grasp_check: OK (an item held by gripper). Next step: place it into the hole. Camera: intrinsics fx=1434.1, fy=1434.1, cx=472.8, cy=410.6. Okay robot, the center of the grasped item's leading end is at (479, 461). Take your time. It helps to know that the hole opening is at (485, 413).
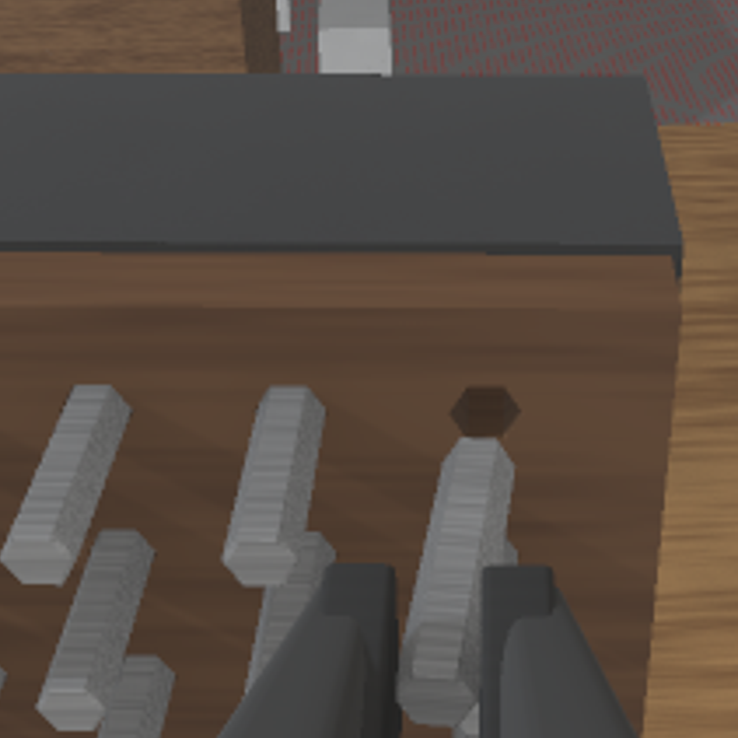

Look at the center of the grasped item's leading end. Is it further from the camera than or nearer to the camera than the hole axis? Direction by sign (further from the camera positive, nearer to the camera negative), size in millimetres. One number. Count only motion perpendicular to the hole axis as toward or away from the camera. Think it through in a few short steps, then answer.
Tip at (479, 461), hole at (485, 413)
Gap along the axis ≈ 9.2 mm
Pushed straight in, it lands at (480, 408)
Its miss has a component of 5.6 px nearer to the camera
Scale that way ≈ 8.05 px/mm
Offset = 5.6 / 8.05 = 0.7 mm
Final answer: -0.7

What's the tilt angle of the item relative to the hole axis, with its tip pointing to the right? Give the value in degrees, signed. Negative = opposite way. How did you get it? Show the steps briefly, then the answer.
Tip at (479, 461)
30 mm back along its center line: (437, 683)
If it were straight, that would be at (476, 686)
The difference has a component of 39.1 px to the left
At about 12.54 px/mm, that's 39.1 / 12.54 = 3.1 mm
Its tail end leans asin(3.1 / 30) = 6° that way, so its tip points to the right
Final answer: 6

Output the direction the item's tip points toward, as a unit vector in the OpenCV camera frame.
[0.12, -0.56, 0.82]

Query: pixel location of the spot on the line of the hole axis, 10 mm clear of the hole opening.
(485, 472)

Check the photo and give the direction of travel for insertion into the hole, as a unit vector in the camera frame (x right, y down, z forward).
[0.01, -0.57, 0.82]

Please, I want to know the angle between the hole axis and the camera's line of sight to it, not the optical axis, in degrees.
35

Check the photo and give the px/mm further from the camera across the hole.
8.0

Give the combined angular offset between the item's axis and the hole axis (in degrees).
6
